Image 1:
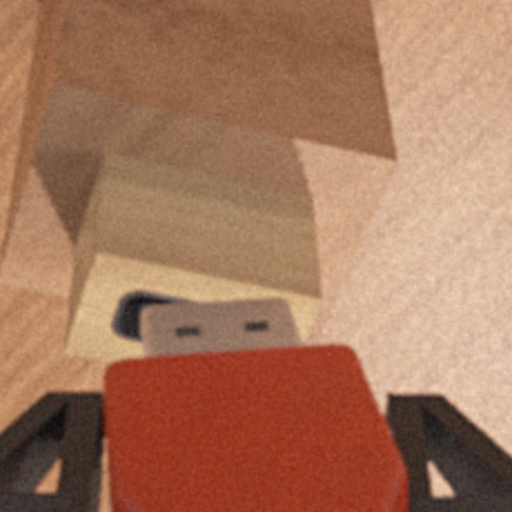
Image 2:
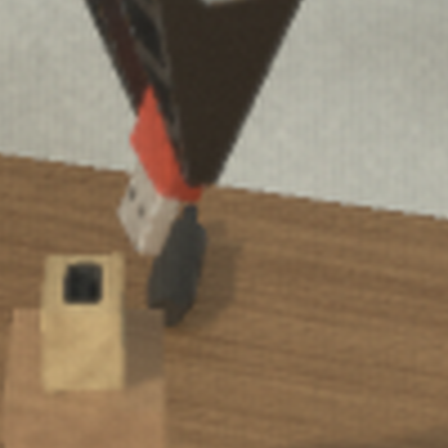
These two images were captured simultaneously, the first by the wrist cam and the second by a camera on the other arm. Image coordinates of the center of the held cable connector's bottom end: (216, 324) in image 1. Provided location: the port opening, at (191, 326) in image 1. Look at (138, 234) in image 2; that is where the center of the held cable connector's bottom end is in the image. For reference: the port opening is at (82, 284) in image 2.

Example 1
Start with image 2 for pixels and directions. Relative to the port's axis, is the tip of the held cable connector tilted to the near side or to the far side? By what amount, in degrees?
0°

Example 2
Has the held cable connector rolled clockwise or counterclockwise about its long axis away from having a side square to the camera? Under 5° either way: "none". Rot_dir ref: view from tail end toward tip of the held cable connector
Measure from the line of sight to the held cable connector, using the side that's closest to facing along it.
counterclockwise

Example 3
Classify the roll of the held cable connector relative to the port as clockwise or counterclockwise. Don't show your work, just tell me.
counterclockwise

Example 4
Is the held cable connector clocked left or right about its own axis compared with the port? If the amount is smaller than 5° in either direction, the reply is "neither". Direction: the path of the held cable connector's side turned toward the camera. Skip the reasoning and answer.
right

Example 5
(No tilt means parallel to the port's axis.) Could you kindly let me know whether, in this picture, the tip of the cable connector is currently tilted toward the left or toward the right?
The tip is tilted toward the left.

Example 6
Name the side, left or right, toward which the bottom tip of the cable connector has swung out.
left

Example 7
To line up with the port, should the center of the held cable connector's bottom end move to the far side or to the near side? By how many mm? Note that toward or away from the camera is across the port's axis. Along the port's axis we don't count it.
0.1 mm to the near side

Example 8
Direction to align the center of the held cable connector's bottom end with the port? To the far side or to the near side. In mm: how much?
0.1 mm to the near side
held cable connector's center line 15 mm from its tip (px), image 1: (238, 419)
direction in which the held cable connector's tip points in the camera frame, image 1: [-0.10, -0.22, 0.97]
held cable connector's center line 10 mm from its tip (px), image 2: (160, 176)
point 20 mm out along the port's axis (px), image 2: (79, 163)
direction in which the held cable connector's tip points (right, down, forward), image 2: [-0.31, 0.81, 0.49]
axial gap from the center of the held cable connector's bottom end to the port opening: 8.0 mm
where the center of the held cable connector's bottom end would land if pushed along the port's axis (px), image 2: (139, 282)
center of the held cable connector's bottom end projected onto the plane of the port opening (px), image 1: (215, 253)

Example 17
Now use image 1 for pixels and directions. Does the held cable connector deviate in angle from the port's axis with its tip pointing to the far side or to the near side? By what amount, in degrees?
19° to the far side

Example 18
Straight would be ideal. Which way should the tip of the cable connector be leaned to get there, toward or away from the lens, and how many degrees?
Toward the lens, 19°
